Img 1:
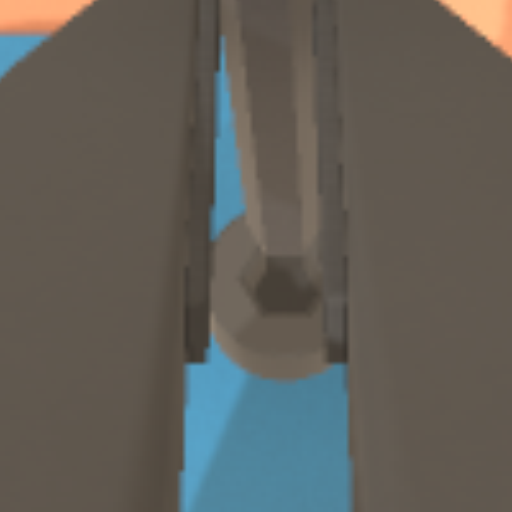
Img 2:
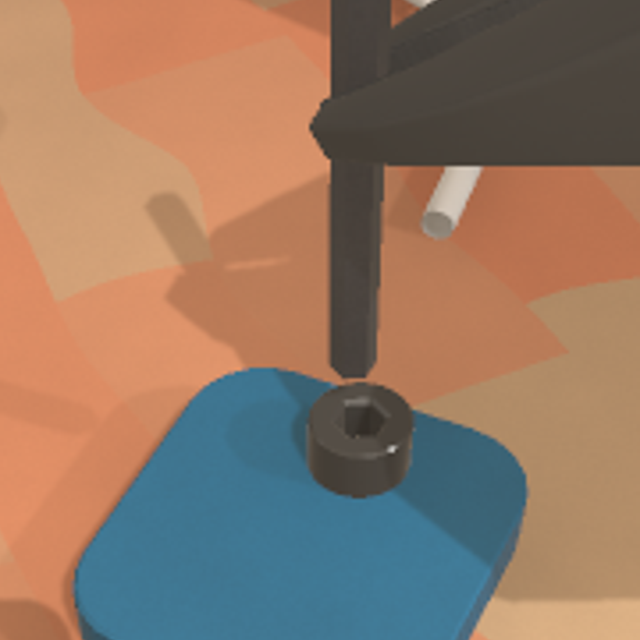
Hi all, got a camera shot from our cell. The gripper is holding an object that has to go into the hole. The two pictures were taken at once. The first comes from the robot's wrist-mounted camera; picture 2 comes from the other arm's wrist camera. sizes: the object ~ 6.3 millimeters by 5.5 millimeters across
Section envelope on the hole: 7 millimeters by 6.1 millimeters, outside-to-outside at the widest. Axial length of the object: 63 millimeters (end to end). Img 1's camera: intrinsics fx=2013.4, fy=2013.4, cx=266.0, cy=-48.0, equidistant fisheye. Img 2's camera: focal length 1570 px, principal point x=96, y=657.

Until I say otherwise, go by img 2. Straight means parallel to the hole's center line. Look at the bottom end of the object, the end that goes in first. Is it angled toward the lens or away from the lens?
away
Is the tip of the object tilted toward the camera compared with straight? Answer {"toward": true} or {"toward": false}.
{"toward": false}
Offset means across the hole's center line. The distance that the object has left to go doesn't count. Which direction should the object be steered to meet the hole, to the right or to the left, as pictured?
It should be steered to the right.
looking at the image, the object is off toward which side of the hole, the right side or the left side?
the left side
